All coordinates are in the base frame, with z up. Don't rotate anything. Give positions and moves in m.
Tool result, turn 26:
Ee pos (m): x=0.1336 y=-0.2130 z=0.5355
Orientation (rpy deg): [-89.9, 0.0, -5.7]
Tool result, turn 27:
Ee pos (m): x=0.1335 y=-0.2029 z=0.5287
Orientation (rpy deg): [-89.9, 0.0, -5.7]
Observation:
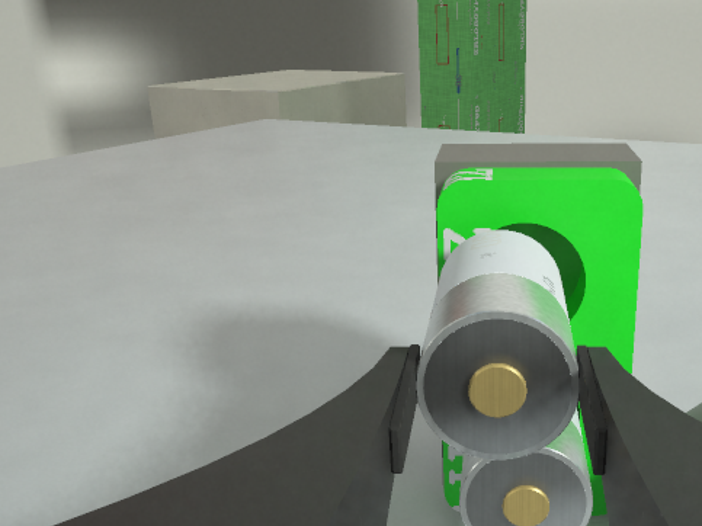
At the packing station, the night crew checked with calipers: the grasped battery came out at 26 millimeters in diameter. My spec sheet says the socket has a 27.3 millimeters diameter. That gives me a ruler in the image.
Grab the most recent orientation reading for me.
[-89.9, 0.0, -5.7]

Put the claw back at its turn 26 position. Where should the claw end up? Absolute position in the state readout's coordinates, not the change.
x=0.1336 y=-0.2130 z=0.5355
